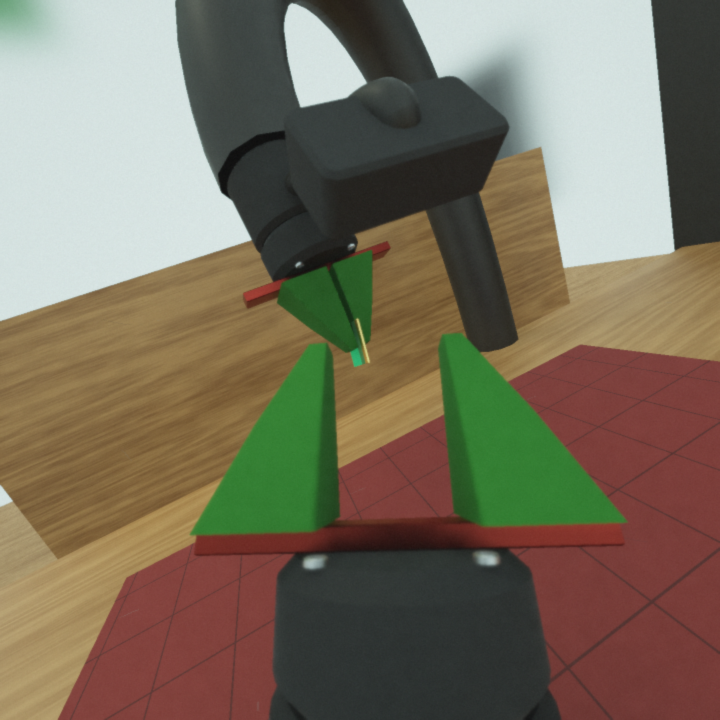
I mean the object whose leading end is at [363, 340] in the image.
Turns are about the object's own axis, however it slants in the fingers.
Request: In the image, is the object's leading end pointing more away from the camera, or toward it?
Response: toward
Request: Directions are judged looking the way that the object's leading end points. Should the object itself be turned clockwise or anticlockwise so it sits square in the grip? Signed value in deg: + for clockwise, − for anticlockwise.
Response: 11
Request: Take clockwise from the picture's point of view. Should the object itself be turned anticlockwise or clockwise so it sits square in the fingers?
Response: anticlockwise
